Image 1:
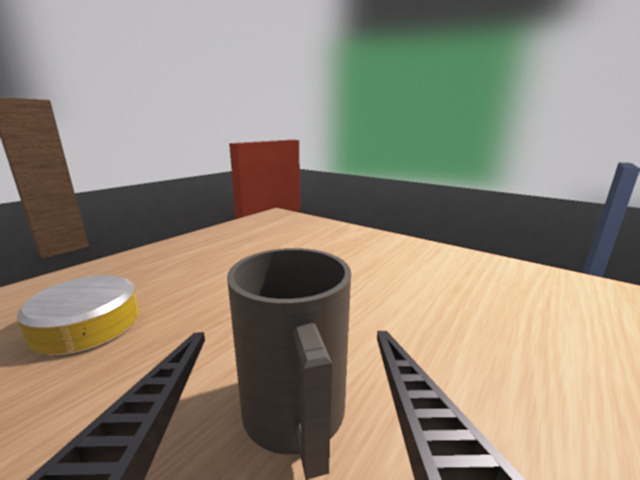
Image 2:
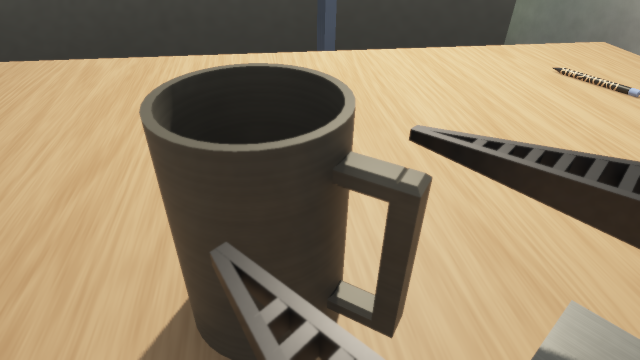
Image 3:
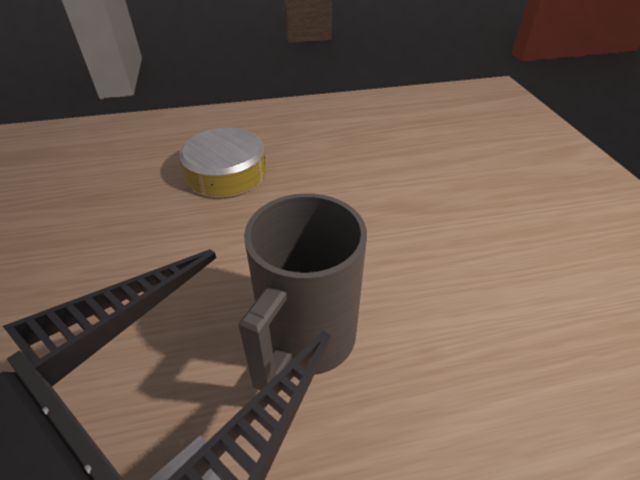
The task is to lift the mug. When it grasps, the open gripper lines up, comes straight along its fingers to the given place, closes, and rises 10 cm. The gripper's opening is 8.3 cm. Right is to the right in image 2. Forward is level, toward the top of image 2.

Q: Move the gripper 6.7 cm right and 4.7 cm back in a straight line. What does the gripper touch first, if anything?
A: Nothing
